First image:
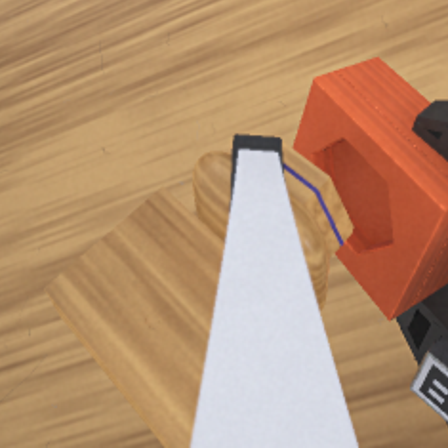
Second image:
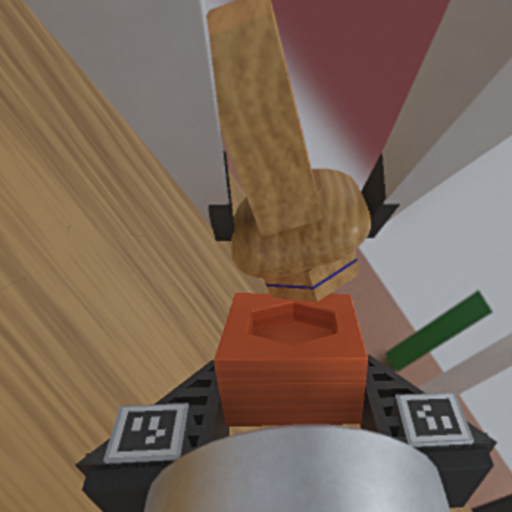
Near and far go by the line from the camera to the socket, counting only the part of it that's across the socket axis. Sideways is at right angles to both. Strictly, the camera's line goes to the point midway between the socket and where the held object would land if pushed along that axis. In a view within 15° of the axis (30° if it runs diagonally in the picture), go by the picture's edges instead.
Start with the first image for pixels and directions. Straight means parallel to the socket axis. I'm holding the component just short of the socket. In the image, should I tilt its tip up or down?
Down

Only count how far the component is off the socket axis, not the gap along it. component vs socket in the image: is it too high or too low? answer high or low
high

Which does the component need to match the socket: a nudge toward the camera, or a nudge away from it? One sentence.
It needs a nudge away from the camera.

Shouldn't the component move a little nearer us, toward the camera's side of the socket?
No

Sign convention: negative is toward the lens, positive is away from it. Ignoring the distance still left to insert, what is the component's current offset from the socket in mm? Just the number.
-4.0

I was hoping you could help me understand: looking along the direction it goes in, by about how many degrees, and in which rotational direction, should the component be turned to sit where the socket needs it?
2° clockwise
